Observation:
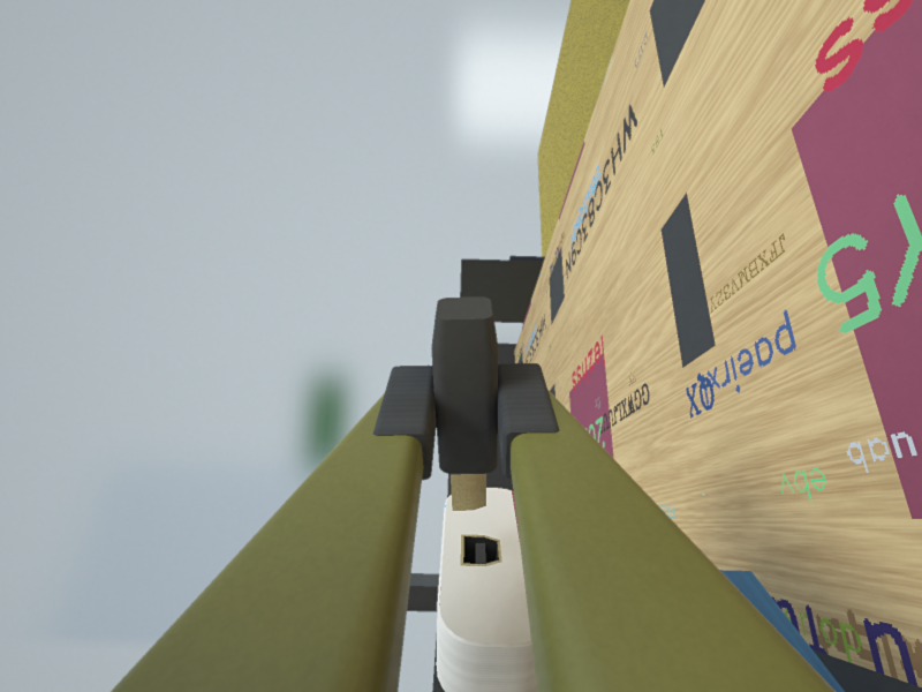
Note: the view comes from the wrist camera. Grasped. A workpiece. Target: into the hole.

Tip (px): (469, 497)
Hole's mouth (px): (480, 550)
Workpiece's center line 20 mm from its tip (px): (467, 423)
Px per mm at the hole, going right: 4.4
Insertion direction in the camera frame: [-0.03, 0.95, 0.30]
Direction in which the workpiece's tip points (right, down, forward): [0.03, 0.89, 0.45]
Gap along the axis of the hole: 14 mm
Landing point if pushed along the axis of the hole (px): (467, 550)
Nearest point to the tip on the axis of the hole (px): (483, 497)
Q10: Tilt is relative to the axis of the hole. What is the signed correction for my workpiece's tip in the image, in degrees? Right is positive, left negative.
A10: -3°
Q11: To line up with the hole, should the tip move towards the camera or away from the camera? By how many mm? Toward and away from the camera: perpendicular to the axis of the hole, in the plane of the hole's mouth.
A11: 0 mm
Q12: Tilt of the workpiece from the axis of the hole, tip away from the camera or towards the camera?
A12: Away
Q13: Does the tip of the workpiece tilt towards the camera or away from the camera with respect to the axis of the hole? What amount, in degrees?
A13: 10° away
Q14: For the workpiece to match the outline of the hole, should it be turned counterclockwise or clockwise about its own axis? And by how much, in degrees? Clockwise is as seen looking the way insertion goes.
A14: 0°
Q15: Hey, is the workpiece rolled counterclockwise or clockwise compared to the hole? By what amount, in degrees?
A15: 0°
